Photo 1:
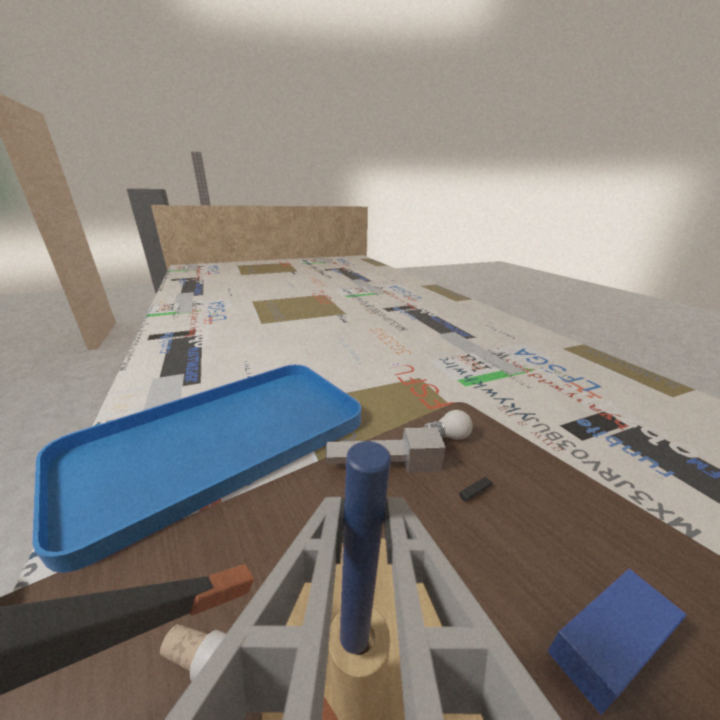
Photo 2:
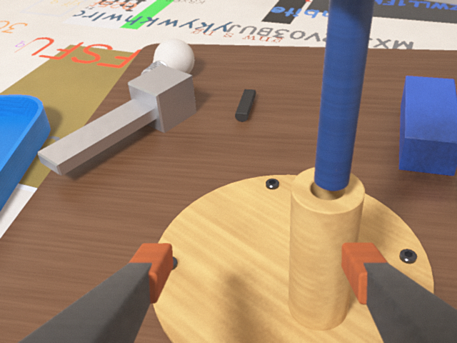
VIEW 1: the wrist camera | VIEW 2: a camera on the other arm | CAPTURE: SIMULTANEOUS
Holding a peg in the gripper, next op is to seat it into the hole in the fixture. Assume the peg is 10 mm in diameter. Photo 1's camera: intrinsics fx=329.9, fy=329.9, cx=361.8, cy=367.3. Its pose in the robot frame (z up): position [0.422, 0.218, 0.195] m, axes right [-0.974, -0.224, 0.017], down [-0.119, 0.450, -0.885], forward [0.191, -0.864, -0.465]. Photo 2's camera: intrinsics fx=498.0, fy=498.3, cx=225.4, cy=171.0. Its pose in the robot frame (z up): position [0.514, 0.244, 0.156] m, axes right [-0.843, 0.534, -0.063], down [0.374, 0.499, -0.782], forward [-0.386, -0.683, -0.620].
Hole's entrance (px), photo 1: (359, 636)
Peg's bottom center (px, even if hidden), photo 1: (354, 636)
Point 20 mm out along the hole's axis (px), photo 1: (360, 604)
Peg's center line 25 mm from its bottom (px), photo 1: (357, 594)
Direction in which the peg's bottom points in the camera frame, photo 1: [-0.05, 0.88, 0.47]
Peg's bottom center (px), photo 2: (331, 181)
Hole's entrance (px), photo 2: (327, 187)
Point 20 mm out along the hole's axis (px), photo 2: (332, 131)
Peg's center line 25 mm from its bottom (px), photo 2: (340, 104)
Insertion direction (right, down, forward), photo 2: [0.06, 0.78, 0.62]
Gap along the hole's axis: 4.9 mm
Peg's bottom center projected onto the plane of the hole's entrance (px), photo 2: (330, 194)
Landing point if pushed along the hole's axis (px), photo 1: (354, 643)
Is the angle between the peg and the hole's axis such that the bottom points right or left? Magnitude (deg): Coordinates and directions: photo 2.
1.1 degrees left
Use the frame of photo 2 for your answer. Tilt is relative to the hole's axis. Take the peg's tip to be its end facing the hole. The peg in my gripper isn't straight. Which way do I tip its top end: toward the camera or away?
Toward the camera.
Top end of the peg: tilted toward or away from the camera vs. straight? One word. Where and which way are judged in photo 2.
away
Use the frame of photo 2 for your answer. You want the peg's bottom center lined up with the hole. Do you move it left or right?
Left
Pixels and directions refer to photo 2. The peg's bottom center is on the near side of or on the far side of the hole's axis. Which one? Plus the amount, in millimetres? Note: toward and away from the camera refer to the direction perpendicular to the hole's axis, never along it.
2.7 mm to the near side
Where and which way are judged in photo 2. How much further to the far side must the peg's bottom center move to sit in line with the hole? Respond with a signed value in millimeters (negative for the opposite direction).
2.7
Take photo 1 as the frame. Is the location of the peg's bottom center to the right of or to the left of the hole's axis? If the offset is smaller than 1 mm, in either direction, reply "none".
Left
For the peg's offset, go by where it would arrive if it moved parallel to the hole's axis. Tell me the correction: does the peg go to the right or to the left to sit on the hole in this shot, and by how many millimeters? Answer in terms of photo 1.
To the right, 1.8 millimeters
